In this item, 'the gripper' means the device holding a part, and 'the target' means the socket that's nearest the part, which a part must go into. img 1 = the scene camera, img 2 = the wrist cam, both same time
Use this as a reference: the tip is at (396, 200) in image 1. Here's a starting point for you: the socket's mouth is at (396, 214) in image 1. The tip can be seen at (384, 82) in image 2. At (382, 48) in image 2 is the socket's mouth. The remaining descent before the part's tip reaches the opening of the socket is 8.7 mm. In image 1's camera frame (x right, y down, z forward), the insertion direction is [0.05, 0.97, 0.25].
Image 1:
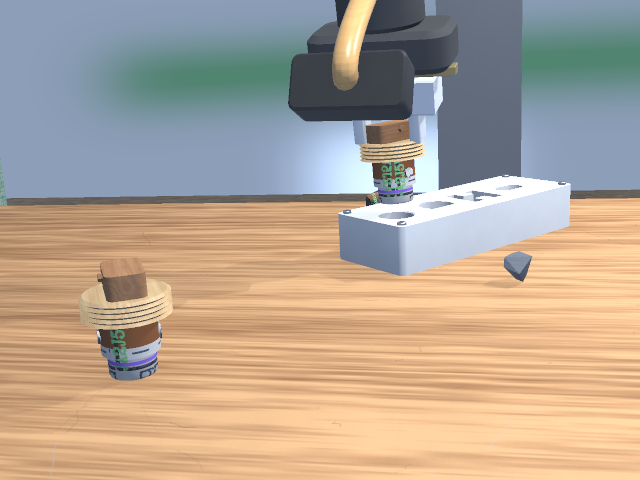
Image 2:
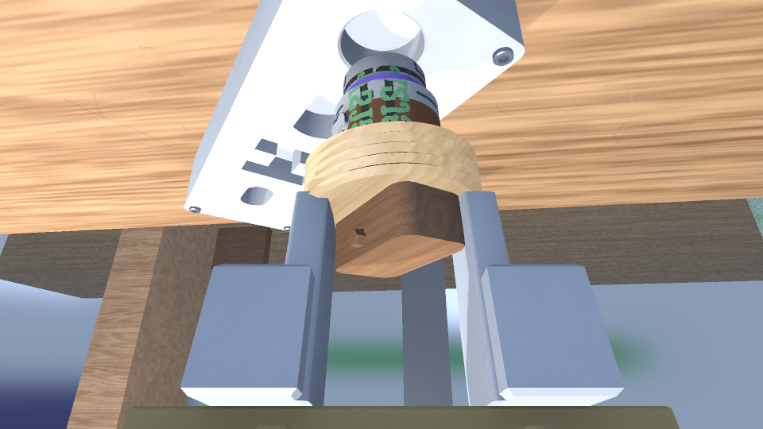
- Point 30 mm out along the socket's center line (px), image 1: (394, 170)
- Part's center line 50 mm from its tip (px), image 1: (390, 126)
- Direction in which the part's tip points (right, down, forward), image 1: [0.10, 0.97, 0.23]
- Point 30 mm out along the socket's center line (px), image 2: (382, 137)
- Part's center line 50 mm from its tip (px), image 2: (395, 249)
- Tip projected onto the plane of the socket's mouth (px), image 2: (384, 58)
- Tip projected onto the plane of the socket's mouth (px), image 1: (396, 213)
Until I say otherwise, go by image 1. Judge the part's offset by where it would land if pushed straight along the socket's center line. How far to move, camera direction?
4 mm toward the camera.
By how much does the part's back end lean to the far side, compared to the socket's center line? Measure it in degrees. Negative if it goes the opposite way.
1
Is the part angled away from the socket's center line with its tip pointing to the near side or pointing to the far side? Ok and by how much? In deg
Near side, 1 degree
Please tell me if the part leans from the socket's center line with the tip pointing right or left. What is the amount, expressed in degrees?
Right, 3 degrees
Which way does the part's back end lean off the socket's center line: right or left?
Left
